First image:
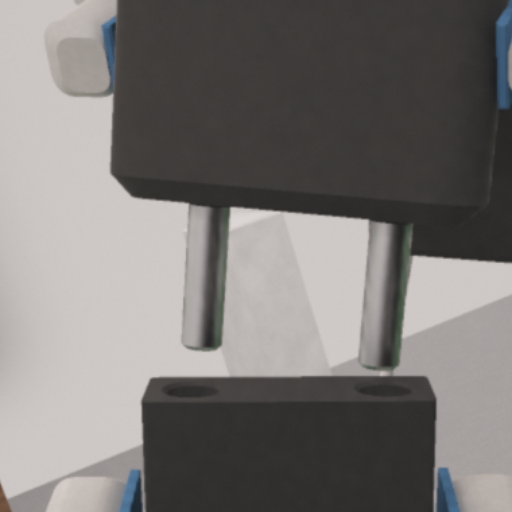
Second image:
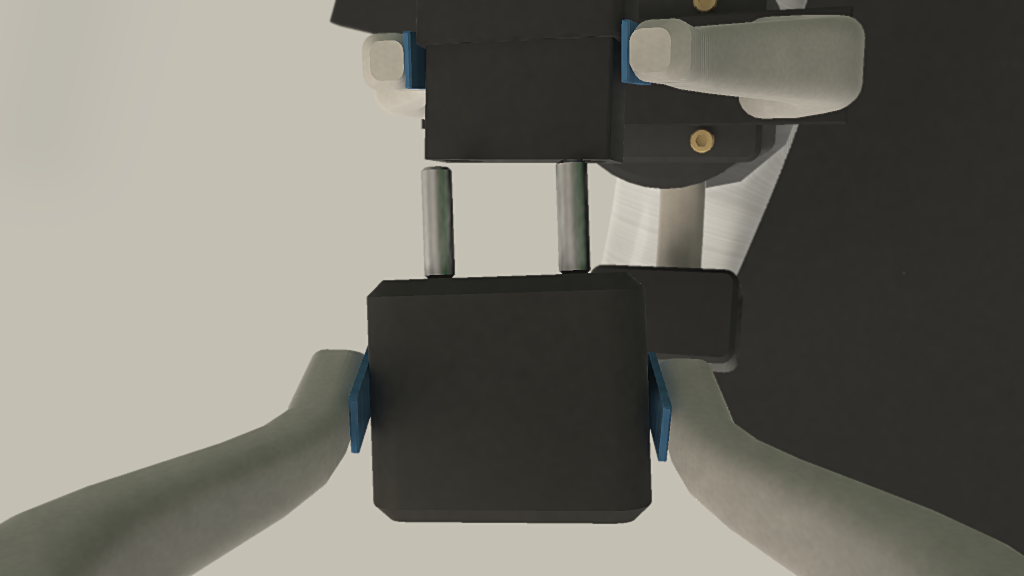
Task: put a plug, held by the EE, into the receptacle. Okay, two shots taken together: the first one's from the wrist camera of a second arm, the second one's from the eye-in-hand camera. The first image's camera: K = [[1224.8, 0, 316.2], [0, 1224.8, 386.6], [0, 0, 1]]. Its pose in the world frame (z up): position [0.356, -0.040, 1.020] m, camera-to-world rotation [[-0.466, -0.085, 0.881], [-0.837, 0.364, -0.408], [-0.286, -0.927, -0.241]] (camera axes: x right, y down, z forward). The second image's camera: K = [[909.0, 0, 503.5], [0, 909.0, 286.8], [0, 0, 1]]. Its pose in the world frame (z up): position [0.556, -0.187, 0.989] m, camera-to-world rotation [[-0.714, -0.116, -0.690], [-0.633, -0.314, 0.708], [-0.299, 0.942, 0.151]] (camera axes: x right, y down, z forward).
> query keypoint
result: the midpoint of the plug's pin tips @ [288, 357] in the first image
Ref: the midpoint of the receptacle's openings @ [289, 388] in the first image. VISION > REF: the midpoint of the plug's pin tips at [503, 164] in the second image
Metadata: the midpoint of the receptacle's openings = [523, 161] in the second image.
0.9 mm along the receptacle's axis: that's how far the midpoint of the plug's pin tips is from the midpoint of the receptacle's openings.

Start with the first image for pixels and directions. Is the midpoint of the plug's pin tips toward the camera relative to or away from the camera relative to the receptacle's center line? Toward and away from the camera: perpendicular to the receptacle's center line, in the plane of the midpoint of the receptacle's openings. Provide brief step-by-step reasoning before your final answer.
The first image: tip at [288, 357], receptacle at [289, 388]
The second image: tip at [503, 164], receptacle at [523, 161]
Let g be the gap along the axis, d the offset away from the first image's camera, and s the offset to the right in the first image
s ≈ 0.0 mm
In the first image it looks 3.2 mm out along the axis: 0.96 g + 0.27 d = 3.2
In the second image it looks 0.5 mm out along the axis: 1.0 g - 0.05 d - 0.02 s = 0.5
Solving: g = 0.9 mm, d = 8.6 mm
Answer: Away
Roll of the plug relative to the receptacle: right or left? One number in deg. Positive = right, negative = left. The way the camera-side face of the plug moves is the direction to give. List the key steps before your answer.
Across its tip, its midline runs from [182, 346] to [398, 369]
Matched to the receptacle, that would run from [178, 349] to [398, 365]
So it's rolled about 11° left
Answer: -11
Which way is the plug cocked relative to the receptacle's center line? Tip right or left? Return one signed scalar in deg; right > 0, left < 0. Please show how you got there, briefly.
Tip at [288, 357]
30 mm back along its center line: [310, 64]
If it were straight, that would be at [287, 63]
The difference has a component of 23.4 px right
At about 10.06 px/mm, that's 23.4 / 10.06 = 2.3 mm
Its tail end leans asin(2.3 / 30) = 4° that way, so its tip points left
Answer: -4
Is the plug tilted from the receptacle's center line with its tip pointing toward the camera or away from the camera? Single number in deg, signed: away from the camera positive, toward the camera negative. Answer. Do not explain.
-3
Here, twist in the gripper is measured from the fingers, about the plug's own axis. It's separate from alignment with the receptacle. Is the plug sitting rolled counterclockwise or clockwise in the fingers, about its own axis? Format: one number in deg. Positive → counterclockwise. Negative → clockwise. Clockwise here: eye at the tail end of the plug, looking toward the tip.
8
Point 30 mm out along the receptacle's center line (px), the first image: [287, 75]
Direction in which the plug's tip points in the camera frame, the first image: [-0.08, 0.97, 0.21]
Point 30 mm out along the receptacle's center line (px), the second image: [518, 362]
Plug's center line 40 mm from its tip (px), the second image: [512, 451]
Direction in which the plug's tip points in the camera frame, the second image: [-0.03, -1.00, 0.00]
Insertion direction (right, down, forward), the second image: [0.02, -1.00, -0.08]
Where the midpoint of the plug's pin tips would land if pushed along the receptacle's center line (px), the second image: [503, 157]
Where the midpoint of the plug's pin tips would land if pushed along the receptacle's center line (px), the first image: [288, 366]
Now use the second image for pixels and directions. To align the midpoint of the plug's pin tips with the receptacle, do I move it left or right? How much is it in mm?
Right, 2.9 mm
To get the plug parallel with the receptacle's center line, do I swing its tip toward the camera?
Yes
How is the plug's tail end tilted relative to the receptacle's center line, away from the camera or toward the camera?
Toward
